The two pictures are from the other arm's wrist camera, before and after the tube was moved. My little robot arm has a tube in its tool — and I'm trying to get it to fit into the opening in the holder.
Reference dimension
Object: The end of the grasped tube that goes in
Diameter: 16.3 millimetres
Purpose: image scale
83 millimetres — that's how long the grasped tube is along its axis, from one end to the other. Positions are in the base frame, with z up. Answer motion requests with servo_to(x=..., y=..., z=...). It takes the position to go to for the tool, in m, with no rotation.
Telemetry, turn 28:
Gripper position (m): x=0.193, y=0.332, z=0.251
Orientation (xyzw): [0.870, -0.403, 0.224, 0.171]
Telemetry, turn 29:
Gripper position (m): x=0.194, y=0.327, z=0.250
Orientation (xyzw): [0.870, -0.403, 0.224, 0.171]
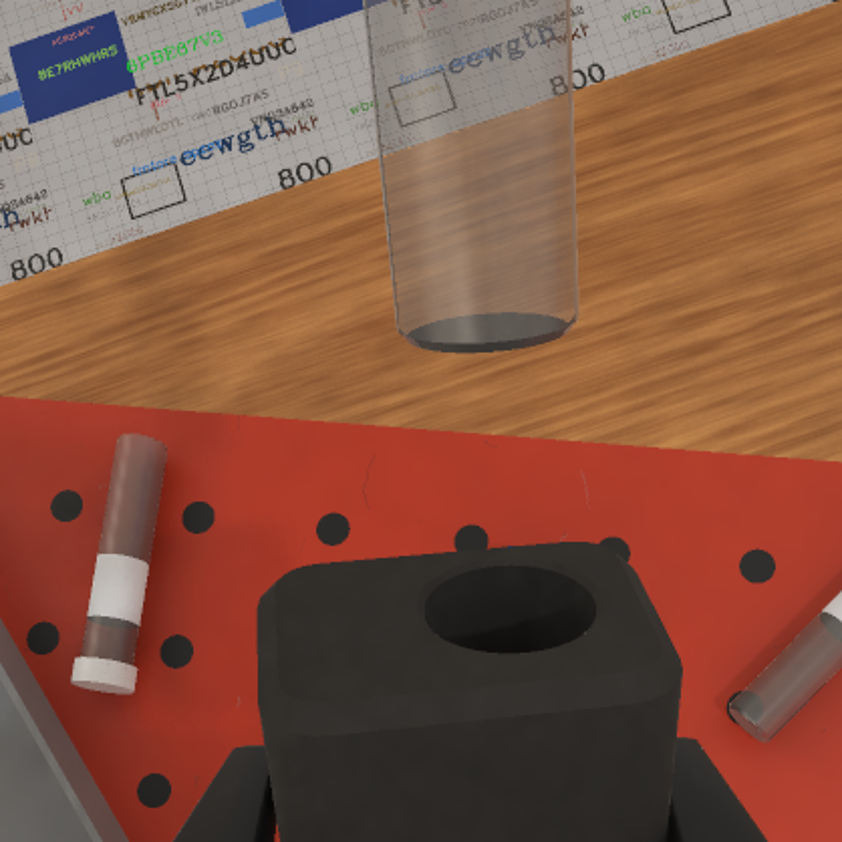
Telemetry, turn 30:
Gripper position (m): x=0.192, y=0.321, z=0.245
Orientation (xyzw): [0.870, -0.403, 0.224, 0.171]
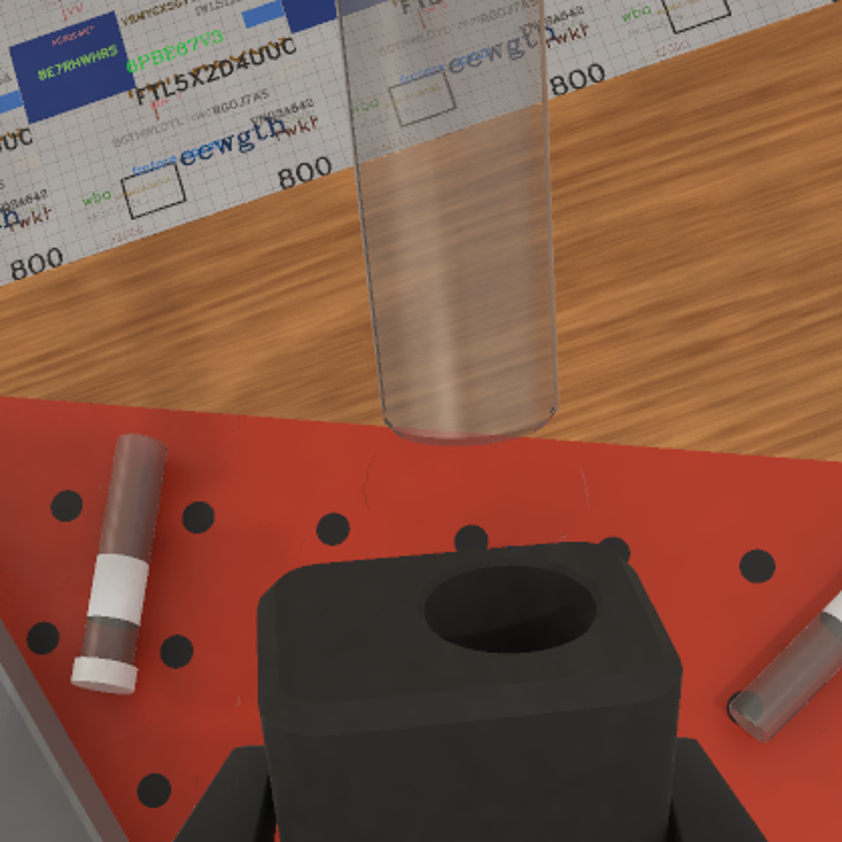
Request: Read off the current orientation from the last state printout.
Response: [0.870, -0.403, 0.224, 0.171]
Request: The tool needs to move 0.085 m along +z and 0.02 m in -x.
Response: servo_to(x=0.172, y=0.321, z=0.330)
